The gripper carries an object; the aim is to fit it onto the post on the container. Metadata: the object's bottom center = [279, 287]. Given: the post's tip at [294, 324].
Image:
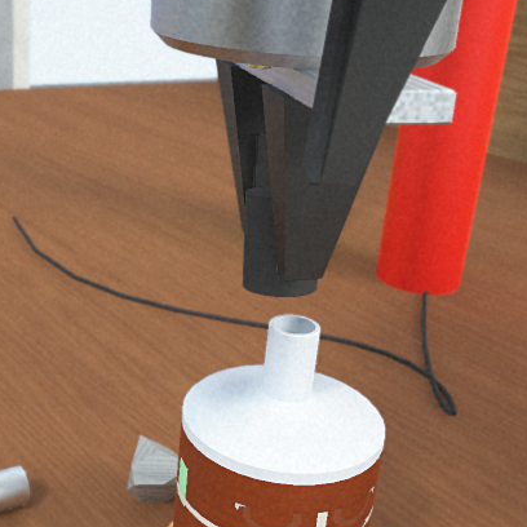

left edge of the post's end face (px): [269, 321]
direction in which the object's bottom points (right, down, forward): [-0.02, 0.97, 0.24]

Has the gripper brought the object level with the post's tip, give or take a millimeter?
no
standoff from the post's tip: 0.9 cm
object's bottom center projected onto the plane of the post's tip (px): [275, 319]

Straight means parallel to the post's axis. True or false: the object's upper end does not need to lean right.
false

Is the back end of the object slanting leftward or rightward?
It slants leftward.

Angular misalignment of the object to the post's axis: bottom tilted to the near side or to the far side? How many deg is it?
near side, 6.3°

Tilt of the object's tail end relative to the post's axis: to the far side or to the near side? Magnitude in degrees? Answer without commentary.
far side, 6.3°
